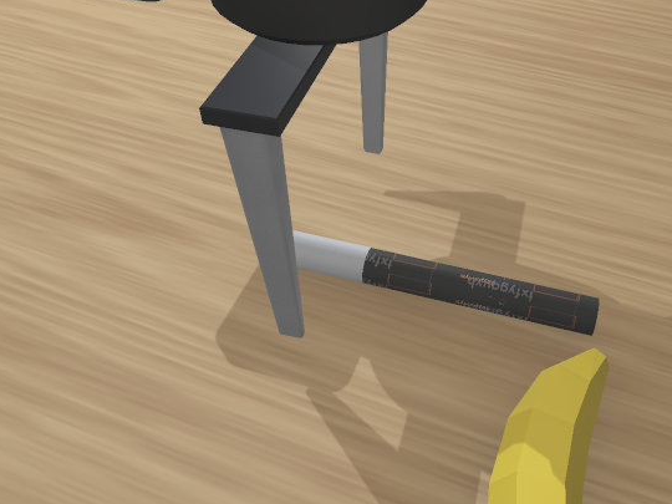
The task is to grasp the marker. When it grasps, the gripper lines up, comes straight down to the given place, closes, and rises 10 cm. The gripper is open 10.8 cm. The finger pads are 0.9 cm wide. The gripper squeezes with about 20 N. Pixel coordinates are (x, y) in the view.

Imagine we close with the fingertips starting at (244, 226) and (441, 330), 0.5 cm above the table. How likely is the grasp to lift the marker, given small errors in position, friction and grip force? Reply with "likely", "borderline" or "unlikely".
unlikely
